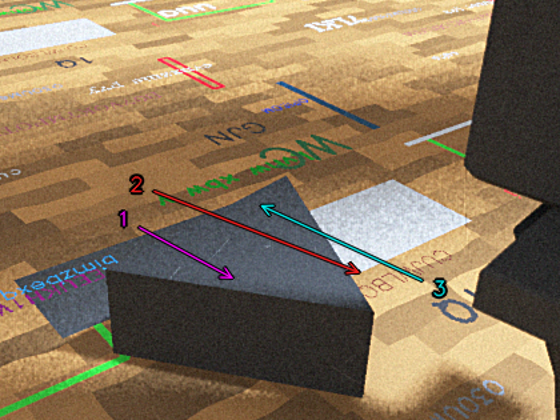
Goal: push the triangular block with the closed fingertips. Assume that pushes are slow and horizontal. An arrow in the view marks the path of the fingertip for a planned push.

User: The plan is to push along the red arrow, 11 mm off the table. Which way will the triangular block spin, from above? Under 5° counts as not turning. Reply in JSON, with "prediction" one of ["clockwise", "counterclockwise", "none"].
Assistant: {"prediction": "clockwise"}
